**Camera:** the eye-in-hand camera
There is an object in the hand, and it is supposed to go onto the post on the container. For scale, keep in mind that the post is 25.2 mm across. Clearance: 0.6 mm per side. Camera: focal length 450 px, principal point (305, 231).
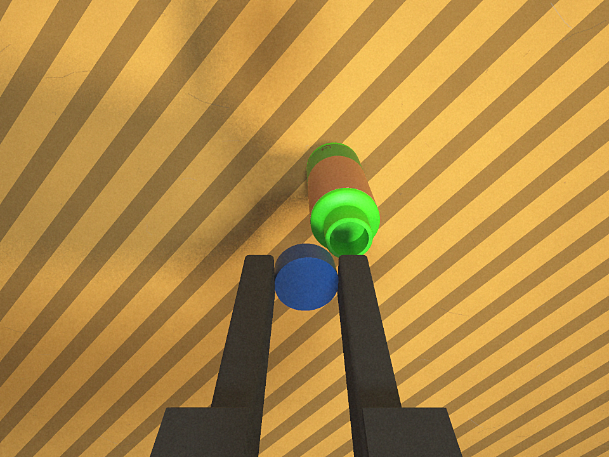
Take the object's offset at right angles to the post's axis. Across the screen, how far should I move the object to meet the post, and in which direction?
24 mm to the right

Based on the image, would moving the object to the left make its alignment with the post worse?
Yes

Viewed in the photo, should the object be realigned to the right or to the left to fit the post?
Right
